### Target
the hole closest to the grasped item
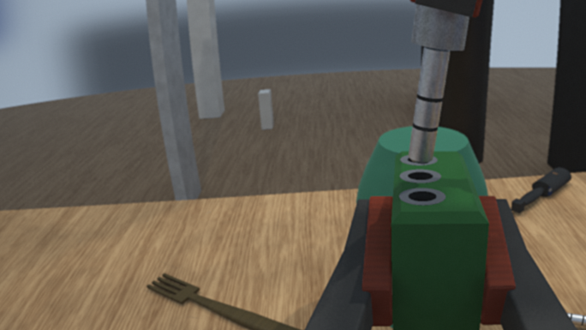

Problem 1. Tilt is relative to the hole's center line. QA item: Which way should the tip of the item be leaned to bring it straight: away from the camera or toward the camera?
The tip should be leaned 4° toward the camera.
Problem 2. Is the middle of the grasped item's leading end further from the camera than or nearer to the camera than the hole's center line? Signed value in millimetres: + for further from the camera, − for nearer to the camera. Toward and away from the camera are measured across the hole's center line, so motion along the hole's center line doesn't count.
-4.0
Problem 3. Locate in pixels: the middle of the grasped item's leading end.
[420, 160]
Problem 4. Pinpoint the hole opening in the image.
[420, 176]
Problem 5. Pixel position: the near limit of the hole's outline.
[420, 180]
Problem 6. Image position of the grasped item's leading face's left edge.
[411, 159]
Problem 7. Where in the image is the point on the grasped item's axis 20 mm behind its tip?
[431, 85]
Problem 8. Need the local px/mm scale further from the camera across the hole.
1.2
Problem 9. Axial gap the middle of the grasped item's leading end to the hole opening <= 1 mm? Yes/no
no
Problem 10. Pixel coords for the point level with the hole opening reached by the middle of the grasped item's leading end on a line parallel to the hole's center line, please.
[419, 181]
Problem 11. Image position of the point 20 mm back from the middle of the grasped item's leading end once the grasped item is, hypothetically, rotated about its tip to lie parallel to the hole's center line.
[420, 83]
